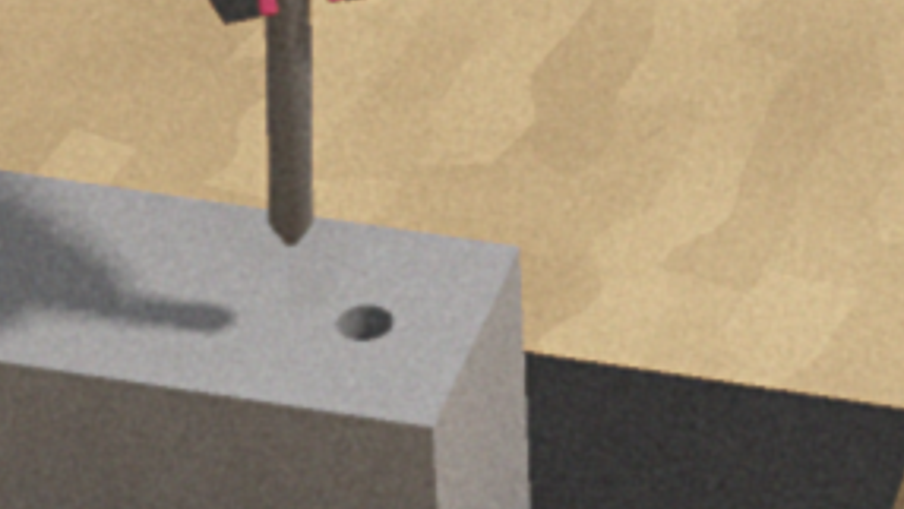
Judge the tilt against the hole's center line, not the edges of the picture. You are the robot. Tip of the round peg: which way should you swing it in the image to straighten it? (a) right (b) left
a
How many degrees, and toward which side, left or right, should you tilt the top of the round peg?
3 degrees, left
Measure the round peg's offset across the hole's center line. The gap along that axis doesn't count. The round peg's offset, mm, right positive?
-7.5 mm
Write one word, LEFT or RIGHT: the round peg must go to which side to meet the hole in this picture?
RIGHT
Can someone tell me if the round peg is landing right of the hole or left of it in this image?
It's landing left of it.
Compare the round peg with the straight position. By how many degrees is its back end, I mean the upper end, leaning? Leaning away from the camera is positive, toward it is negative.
+2°
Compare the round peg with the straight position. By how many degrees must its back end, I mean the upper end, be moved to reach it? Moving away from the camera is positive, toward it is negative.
-2°
